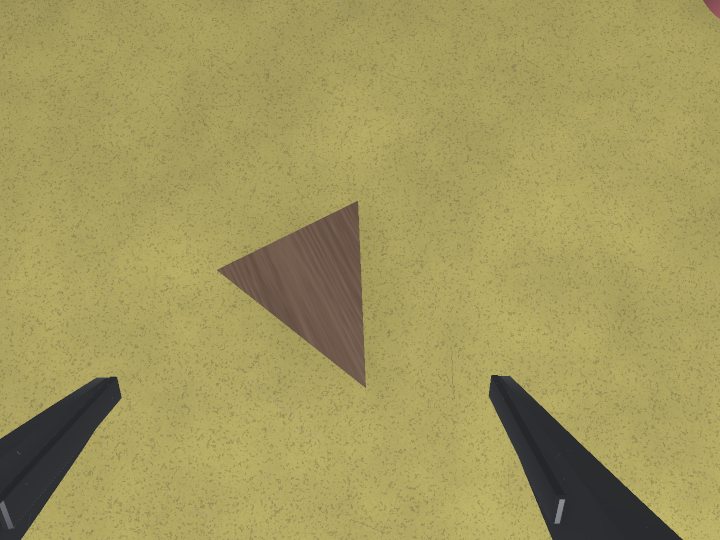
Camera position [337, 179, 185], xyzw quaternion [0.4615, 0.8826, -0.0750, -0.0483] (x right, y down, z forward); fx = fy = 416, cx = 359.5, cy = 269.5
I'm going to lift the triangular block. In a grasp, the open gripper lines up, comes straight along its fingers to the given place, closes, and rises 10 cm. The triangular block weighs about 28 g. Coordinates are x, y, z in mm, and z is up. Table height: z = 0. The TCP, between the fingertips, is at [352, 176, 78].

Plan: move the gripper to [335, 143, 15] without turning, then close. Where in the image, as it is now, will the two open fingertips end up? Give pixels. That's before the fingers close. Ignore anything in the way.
[170, 289] and [394, 289]

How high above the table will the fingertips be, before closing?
15 mm

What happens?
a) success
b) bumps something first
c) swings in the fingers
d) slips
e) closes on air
a

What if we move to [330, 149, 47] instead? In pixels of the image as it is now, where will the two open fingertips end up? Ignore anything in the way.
[152, 274] and [426, 274]

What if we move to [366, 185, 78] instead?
[111, 458] and [491, 455]

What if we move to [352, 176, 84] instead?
[106, 389] and [497, 387]

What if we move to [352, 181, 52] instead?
[178, 388] and [477, 387]
